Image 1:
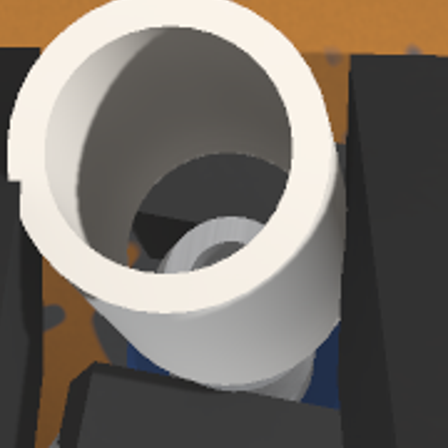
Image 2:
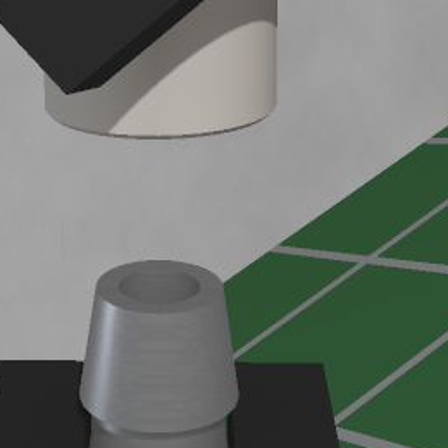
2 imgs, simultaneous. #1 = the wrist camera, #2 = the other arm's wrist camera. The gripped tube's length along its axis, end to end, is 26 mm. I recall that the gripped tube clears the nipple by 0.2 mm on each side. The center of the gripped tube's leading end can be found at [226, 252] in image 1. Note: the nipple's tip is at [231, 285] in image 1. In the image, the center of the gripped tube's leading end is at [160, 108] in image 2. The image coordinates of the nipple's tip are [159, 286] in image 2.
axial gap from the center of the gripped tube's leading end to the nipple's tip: 11.0 mm
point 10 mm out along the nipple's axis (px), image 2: [160, 124]
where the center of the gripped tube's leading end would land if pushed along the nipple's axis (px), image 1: [230, 285]
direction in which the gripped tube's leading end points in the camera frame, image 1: [0.14, 0.34, 0.93]
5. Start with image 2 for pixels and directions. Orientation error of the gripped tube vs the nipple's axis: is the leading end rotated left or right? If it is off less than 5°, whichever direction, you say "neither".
neither
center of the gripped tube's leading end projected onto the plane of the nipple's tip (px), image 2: [159, 285]
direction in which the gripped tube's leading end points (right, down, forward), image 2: [0.03, 0.95, 0.31]
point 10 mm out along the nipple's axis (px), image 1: [228, 255]
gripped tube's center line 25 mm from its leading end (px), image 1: [171, 154]
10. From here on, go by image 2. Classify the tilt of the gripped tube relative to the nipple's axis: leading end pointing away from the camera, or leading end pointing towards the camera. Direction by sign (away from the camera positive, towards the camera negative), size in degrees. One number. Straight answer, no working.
-4
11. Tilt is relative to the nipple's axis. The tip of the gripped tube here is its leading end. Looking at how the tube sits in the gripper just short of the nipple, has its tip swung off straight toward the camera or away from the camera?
Its tip has swung 4° toward the camera.
